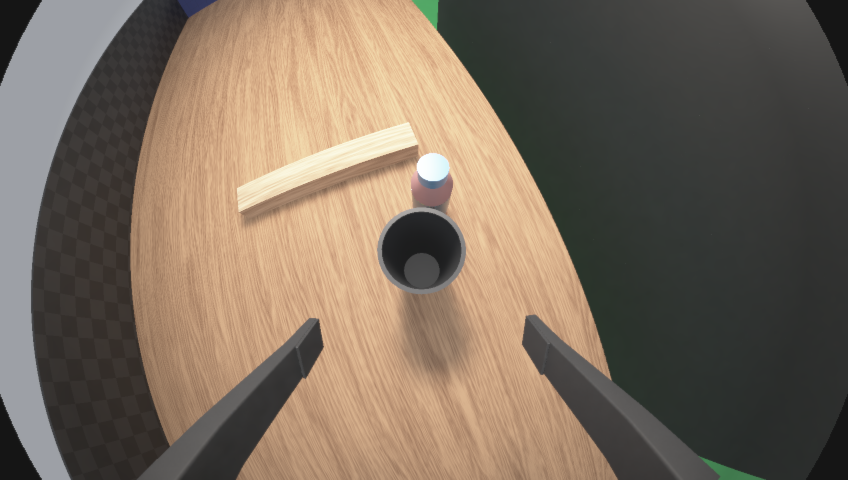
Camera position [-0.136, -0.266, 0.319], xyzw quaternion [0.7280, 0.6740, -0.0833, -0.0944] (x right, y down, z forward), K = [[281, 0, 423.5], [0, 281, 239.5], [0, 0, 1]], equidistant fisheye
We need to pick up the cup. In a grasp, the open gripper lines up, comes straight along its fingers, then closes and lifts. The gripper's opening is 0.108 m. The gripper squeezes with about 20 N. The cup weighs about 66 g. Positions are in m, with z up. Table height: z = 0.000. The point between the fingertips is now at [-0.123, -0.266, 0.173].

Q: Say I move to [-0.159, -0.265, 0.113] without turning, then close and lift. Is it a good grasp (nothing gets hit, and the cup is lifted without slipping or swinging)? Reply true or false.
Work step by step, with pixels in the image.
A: Open fingertips: [349, 280] and [492, 278]
Their height above the table: 0.113 m
Way in: clear.
The fingers overlap it by 0.005 m from their tips.
They meet a corner or a slope.
That's too steep for friction to hold.
Answer: false

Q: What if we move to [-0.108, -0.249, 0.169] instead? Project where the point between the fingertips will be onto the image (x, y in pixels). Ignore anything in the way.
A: [458, 359]

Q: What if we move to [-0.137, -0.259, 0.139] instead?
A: [432, 309]

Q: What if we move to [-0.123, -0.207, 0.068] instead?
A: [488, 318]

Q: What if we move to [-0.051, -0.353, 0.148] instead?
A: [301, 437]
